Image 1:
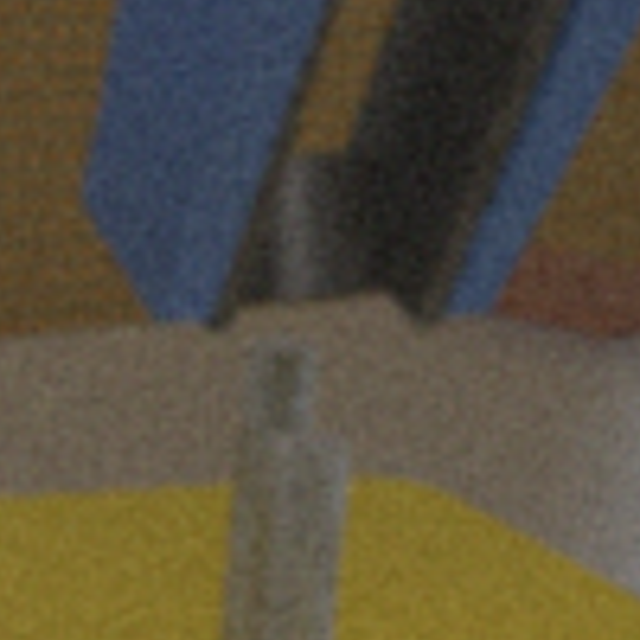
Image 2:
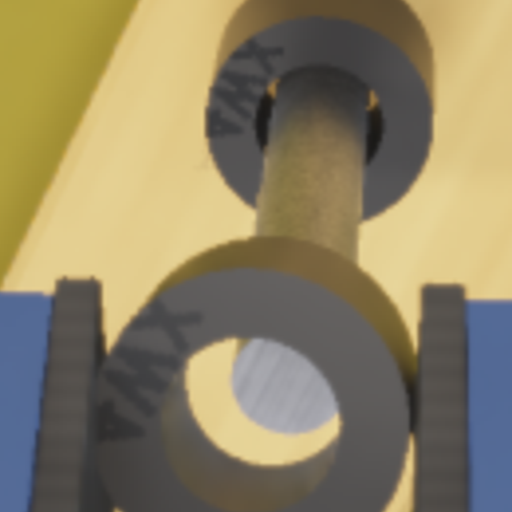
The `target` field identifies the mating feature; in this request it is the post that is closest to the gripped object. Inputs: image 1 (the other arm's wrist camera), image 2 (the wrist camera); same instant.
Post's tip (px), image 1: [308, 441]
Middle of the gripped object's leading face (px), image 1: [283, 302]
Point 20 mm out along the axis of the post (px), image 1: [335, 159]
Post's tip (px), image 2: [289, 382]
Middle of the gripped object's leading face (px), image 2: [270, 382]
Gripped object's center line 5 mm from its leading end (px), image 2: [260, 404]
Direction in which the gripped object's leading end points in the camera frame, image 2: [0.09, -0.16, 0.98]
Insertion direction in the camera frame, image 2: [0.05, -0.41, 0.91]
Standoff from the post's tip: 9.1 mm
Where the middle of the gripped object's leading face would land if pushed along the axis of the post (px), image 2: [280, 302]
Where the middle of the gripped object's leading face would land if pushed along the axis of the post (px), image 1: [272, 426]
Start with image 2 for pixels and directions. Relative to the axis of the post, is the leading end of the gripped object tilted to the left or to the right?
Right
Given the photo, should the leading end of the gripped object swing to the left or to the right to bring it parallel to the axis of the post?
Left
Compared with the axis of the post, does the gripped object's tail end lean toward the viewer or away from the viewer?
Toward
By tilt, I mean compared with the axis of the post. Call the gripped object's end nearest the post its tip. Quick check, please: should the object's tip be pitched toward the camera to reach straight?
Yes
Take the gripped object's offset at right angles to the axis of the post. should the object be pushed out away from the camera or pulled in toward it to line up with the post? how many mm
pushed out away from the camera, 4.4 mm
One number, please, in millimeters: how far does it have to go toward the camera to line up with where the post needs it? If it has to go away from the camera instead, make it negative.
-4.4 mm
